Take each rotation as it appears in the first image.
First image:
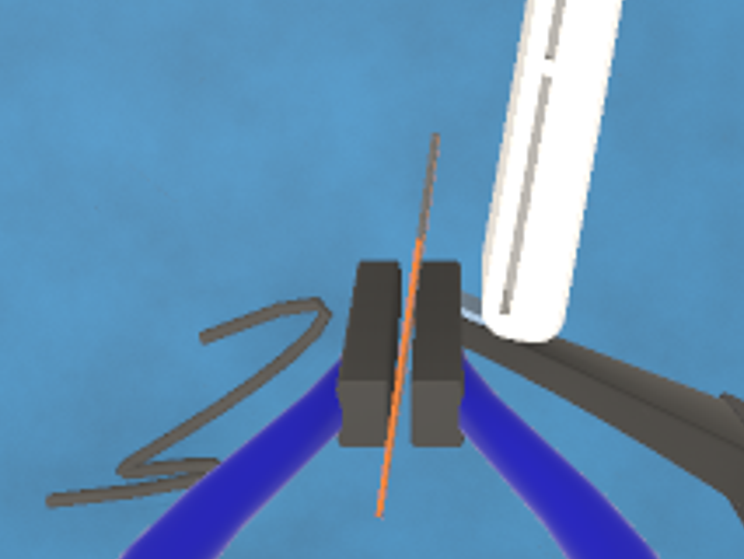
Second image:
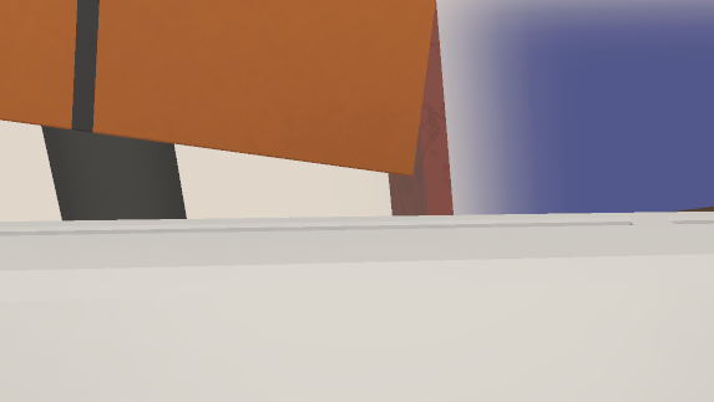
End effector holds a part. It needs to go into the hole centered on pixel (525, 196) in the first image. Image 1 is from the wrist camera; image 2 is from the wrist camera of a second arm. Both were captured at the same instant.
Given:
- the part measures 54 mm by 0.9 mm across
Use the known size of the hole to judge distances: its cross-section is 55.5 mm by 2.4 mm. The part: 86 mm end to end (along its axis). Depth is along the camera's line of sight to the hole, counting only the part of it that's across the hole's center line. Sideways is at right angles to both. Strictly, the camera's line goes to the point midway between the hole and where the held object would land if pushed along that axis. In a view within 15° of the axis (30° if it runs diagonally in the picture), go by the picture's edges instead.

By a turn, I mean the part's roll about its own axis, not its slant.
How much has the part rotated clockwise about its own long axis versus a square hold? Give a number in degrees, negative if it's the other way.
8
